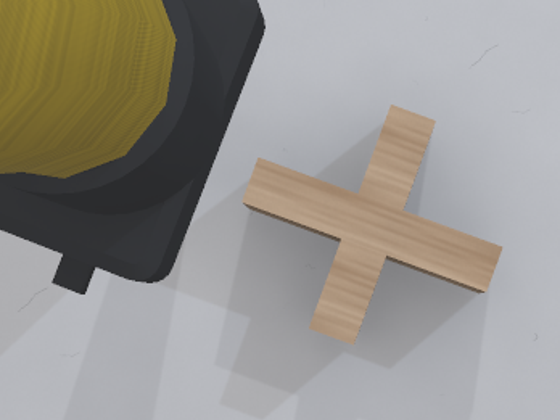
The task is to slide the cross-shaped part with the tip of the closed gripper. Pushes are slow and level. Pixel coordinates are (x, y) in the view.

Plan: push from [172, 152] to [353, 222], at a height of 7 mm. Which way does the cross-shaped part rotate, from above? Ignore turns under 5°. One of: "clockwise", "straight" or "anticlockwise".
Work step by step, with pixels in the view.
In the view, it goes mostly right.
The center of mass is at [372, 227].
The push's line passes through the center of mass.
Pushing right, through the center of mass, slides it with almost no turn.
Answer: straight
